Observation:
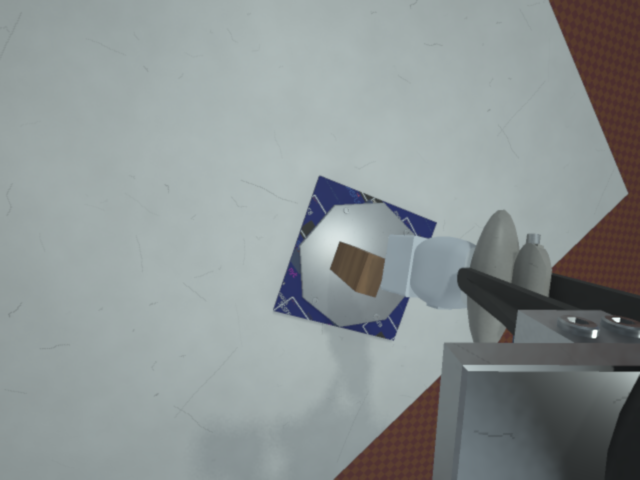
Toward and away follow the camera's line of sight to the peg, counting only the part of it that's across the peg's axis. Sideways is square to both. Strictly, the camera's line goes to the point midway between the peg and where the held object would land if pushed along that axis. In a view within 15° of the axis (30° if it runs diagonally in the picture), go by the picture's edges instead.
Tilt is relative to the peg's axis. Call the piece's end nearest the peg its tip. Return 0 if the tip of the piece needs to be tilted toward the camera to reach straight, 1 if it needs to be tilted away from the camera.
1

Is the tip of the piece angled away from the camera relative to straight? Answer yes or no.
no

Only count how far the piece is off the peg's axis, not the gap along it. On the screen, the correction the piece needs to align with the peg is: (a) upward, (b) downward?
(b) downward

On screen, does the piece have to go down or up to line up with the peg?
Down

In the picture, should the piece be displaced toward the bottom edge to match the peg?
Yes

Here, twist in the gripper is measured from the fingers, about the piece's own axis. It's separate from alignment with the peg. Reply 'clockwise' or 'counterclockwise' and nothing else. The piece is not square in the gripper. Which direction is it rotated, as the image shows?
clockwise

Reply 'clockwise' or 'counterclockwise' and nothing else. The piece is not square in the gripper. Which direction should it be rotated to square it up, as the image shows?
counterclockwise

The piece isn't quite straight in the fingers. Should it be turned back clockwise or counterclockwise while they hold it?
It should be turned back counterclockwise, 11 degrees.

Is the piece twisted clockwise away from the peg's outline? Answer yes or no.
No

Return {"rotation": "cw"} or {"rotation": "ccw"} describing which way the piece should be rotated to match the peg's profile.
{"rotation": "cw"}

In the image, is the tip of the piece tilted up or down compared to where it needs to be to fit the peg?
down

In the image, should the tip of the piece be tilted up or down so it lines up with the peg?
up

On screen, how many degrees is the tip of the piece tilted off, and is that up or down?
11°, down
